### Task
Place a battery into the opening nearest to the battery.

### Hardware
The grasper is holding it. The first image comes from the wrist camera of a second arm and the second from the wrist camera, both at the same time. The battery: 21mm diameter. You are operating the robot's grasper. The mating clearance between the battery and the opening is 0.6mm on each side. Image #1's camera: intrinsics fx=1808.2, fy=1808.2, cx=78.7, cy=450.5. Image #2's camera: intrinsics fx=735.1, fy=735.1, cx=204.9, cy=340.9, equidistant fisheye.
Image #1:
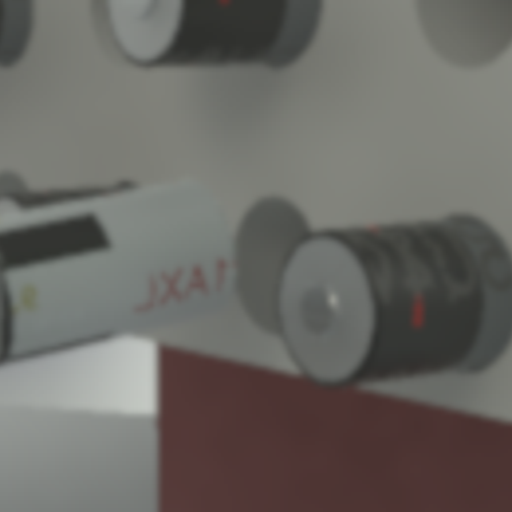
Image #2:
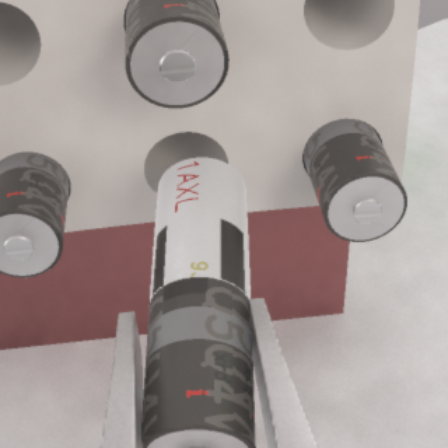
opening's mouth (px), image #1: (275,266)
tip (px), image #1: (200,248)
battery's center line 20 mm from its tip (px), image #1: (83,273)
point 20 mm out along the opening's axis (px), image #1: (171,276)
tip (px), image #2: (202,189)
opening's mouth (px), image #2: (186,168)
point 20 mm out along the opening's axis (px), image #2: (191,213)
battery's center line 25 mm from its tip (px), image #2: (200,267)
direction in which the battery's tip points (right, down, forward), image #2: [0.01, -0.81, 0.59]
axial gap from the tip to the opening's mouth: 16.8 mm
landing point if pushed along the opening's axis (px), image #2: (196,153)
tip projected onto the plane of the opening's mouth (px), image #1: (287,240)
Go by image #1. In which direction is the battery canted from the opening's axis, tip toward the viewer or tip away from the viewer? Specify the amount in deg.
7 degrees toward
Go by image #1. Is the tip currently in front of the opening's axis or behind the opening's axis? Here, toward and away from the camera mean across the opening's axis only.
in front
